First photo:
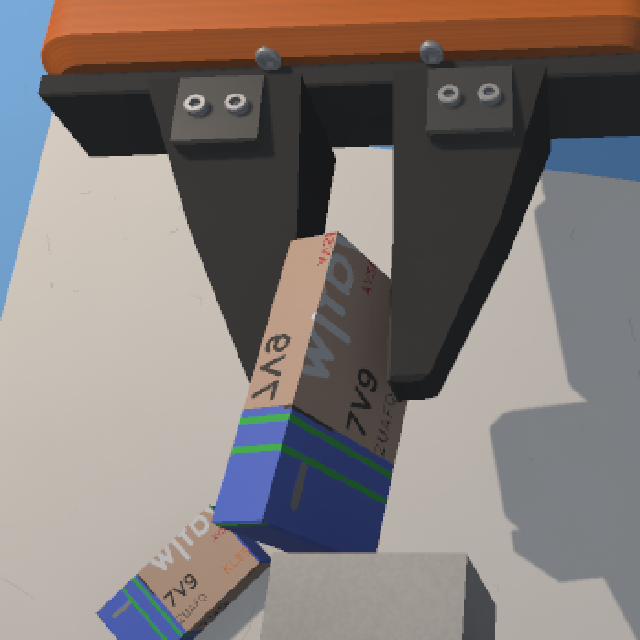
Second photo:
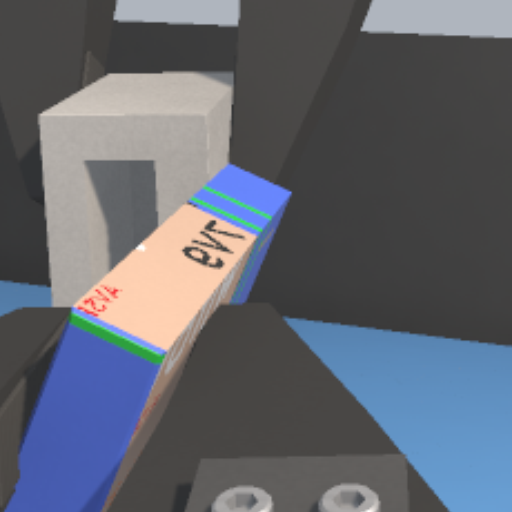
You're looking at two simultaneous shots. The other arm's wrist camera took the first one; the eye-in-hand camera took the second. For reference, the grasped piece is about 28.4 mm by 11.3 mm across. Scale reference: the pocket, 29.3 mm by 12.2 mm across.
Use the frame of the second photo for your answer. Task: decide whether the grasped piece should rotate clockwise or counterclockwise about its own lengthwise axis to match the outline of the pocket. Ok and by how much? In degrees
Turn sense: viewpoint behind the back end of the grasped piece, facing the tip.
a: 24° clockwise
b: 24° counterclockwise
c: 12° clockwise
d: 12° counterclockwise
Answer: b
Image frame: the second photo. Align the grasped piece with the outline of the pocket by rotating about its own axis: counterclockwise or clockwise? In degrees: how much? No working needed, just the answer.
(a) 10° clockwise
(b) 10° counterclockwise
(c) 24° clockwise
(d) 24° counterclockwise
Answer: d
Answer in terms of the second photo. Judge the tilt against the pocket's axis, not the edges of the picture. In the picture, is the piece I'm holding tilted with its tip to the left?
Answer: No
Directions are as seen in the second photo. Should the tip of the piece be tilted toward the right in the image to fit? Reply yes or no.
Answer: no
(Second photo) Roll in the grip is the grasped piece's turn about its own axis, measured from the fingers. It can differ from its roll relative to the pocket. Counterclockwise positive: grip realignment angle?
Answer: +24°
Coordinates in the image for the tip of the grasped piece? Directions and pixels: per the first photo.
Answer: (297, 547)
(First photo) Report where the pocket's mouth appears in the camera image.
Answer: (407, 584)
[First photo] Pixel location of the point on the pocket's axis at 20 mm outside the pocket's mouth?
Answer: (416, 476)
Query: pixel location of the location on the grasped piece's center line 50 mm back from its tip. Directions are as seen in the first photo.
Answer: (356, 303)
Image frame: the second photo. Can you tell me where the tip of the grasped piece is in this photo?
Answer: (230, 251)
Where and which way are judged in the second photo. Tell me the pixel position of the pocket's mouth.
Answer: (124, 242)
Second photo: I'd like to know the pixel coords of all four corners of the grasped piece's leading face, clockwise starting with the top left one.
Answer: (231, 166), (288, 192), (229, 333), (174, 307)
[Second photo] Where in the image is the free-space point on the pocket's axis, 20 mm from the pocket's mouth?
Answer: (84, 288)
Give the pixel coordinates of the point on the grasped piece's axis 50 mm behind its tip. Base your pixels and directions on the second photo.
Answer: (99, 409)
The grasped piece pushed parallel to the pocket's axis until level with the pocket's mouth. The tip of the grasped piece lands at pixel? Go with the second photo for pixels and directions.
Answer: (237, 237)
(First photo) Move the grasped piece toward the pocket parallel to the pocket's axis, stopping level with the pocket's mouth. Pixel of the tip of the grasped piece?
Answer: (292, 583)
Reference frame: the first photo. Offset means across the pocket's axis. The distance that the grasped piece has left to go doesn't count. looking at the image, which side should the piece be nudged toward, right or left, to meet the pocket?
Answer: right
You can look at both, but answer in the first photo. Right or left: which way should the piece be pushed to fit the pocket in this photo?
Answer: It should be pushed to the right.
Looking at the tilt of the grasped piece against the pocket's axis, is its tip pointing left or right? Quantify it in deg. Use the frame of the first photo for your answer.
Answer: left, 6°
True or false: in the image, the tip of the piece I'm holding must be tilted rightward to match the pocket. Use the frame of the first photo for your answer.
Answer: True
